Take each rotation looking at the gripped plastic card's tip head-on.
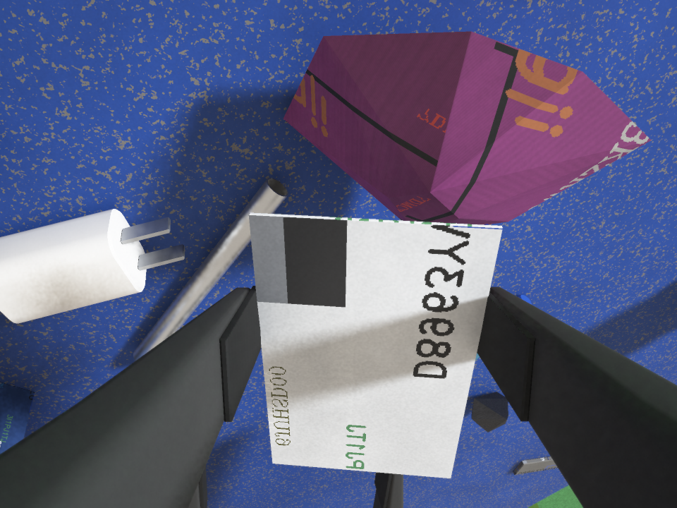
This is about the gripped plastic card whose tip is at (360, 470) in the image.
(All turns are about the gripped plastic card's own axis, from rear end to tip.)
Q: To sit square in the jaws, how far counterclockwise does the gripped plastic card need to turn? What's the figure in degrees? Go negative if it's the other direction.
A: -5
